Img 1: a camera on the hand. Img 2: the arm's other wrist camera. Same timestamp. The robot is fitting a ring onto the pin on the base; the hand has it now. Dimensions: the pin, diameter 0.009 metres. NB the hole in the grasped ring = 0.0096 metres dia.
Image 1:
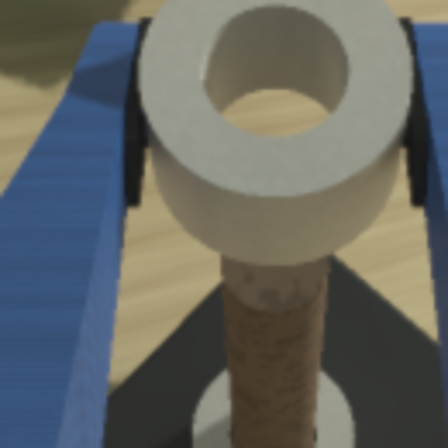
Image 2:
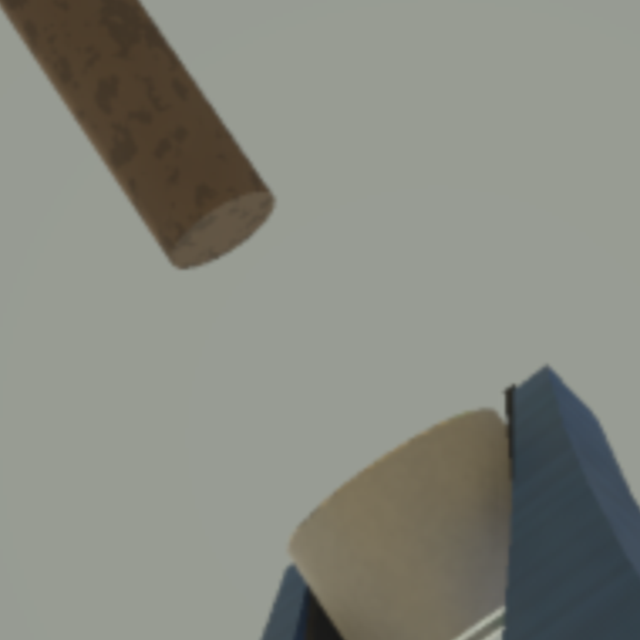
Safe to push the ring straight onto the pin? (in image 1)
Yes. It's lined up and straight, so push it straight on.
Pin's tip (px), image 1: (274, 259)
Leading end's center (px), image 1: (275, 149)
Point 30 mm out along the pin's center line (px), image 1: (276, 100)
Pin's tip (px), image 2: (223, 230)
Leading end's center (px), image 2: (391, 479)
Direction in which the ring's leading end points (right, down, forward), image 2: [-0.56, -0.81, 0.19]
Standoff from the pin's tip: 22 mm
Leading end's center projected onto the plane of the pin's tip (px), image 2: (222, 230)
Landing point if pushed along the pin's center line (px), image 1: (274, 261)
